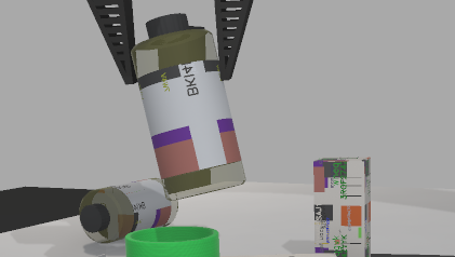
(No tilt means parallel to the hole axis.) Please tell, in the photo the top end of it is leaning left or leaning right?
left

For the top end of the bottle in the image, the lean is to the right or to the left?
left

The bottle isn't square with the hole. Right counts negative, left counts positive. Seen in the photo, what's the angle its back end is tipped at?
11°

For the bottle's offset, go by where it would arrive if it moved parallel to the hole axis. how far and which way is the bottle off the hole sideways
21.8 mm right

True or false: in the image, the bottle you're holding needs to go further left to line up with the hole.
True

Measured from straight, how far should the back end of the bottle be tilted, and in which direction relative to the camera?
7°, toward the camera

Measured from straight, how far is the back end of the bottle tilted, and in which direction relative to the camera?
7°, away from the camera
